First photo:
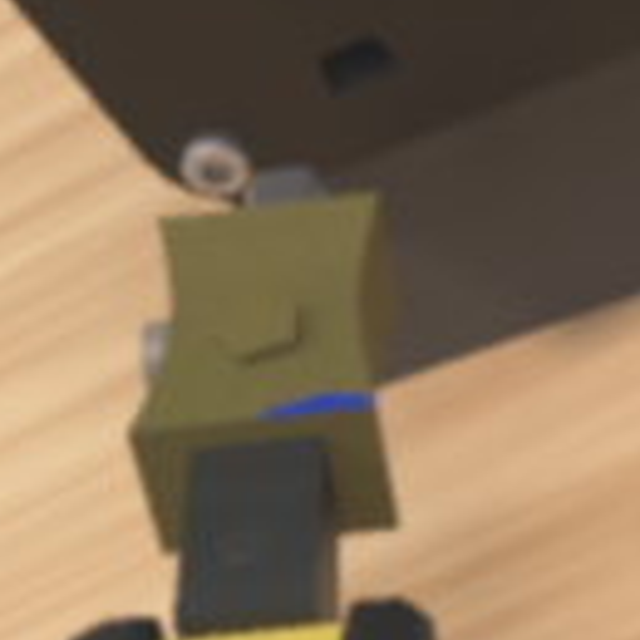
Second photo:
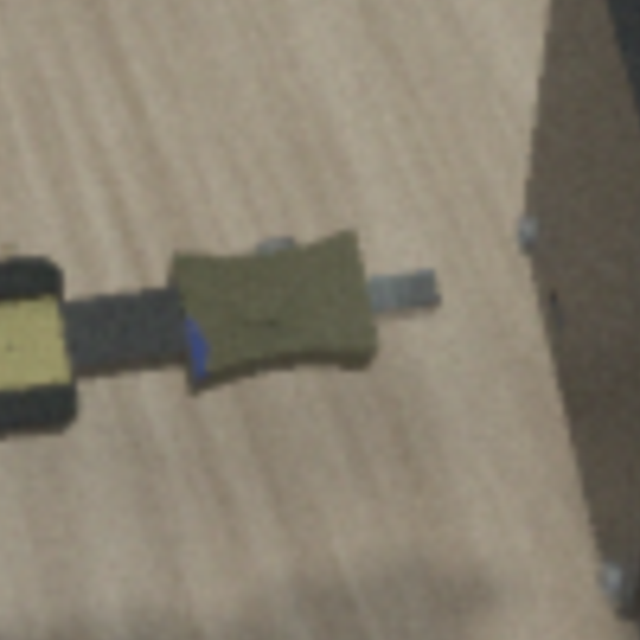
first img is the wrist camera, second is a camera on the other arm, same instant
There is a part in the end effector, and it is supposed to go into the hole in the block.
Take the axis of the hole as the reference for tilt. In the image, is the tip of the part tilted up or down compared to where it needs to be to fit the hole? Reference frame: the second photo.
up

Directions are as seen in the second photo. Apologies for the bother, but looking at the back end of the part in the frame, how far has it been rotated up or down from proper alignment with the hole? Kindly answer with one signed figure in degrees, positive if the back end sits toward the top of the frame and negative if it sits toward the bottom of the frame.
-2.4°

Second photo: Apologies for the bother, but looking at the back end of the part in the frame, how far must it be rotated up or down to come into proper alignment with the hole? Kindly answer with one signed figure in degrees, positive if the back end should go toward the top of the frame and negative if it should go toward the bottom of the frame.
+2.4°

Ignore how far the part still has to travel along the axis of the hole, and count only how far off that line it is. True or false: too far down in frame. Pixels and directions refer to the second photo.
False

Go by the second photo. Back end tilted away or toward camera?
toward

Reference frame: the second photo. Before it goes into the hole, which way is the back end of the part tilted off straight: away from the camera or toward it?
The back end is tilted 6.3° toward the camera.

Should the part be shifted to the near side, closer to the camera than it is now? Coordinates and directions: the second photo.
Yes

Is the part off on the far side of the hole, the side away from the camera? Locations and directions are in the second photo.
Yes

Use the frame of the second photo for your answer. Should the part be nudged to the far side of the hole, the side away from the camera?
No
